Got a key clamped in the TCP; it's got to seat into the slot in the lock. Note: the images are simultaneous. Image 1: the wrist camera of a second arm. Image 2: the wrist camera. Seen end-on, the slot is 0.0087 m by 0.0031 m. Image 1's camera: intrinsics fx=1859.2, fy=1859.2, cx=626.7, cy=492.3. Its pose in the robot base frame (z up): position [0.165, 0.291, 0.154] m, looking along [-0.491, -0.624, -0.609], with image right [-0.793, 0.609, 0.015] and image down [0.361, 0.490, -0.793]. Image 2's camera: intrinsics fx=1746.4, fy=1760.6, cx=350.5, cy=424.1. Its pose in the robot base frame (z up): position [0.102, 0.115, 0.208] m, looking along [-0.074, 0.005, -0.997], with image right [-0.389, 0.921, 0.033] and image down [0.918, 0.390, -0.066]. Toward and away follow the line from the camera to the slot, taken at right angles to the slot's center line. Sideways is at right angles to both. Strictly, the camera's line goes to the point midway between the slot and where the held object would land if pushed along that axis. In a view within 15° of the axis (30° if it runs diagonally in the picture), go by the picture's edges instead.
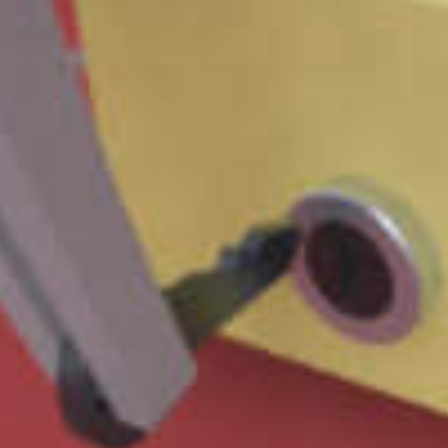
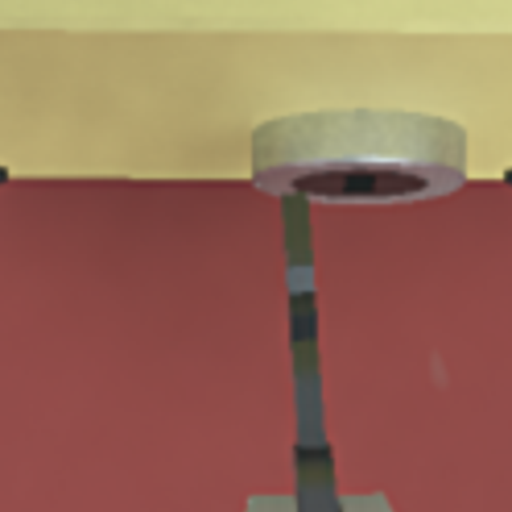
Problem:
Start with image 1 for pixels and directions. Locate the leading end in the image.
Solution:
(292, 228)

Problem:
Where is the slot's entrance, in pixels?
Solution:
(348, 270)

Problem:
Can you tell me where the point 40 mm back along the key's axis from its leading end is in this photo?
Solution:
(91, 392)

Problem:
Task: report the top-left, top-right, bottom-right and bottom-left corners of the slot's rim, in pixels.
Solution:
(336, 237), (356, 244), (361, 303), (341, 296)

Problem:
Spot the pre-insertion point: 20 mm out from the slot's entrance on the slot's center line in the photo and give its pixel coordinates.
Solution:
(250, 344)

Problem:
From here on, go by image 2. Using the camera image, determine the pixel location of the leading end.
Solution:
(294, 194)

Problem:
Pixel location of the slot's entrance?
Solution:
(359, 184)

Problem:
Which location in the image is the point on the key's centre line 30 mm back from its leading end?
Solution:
(314, 498)

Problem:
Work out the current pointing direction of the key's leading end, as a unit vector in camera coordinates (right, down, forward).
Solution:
[-0.07, -1.00, 0.05]

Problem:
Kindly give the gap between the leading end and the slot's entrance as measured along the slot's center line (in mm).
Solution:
2.2 mm

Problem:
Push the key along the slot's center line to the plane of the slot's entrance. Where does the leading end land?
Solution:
(294, 173)

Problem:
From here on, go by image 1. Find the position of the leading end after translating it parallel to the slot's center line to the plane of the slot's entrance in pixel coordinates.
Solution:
(303, 221)

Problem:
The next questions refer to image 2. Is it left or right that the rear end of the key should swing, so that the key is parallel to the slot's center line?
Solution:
left

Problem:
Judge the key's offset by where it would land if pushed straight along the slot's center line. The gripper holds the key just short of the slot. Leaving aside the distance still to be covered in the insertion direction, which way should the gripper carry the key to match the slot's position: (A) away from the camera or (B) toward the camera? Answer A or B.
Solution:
A

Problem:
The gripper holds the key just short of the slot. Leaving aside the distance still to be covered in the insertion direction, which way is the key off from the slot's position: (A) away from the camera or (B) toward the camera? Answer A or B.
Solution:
B

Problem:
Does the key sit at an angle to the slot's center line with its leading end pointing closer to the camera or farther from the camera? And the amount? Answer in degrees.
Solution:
closer, 1.1°

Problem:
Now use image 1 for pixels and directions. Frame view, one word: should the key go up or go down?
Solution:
down

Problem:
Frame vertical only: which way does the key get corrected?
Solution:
Toward the bottom
